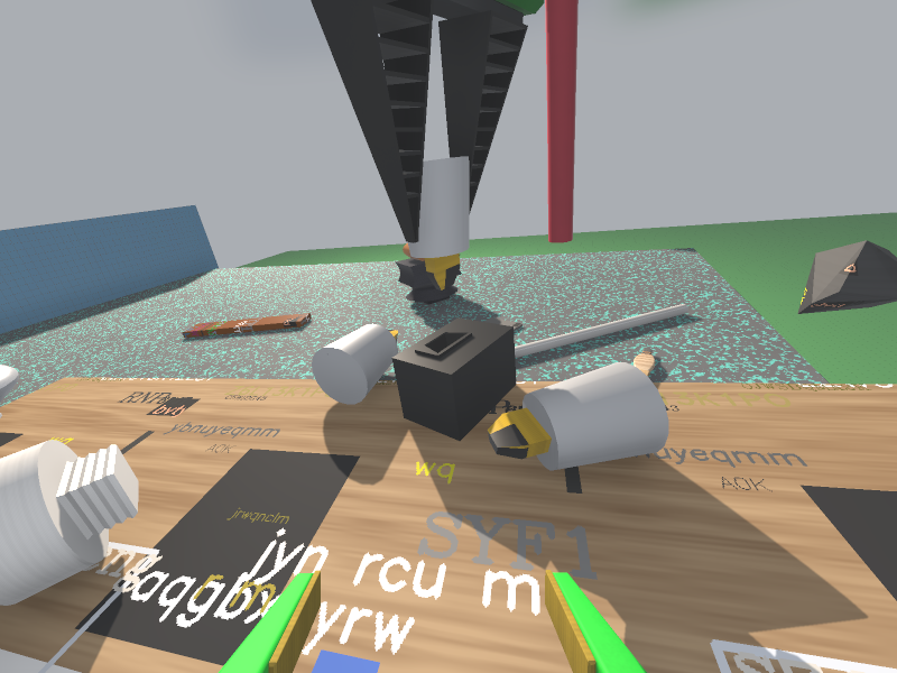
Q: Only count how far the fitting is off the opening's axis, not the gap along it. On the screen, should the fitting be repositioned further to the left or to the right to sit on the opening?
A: It should be repositioned further to the left.
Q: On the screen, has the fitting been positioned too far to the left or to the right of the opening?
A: It has been positioned too far to the right.
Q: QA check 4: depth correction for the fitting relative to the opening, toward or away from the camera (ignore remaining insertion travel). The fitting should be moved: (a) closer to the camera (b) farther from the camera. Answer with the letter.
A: a
